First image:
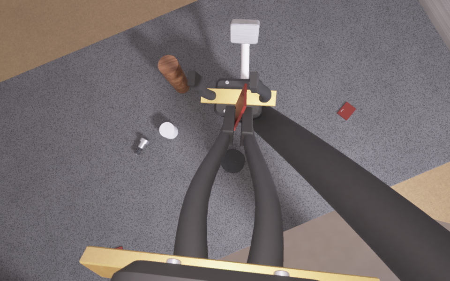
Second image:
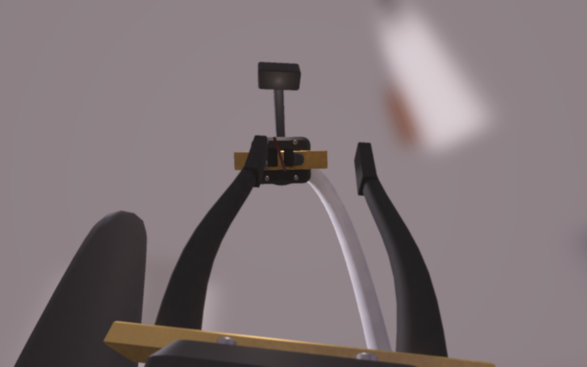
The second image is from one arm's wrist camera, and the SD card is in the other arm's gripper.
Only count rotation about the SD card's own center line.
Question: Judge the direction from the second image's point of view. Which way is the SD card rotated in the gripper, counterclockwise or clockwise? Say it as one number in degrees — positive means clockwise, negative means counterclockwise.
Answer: -17
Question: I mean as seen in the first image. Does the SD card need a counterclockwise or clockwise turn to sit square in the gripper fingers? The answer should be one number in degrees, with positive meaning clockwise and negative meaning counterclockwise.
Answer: -17
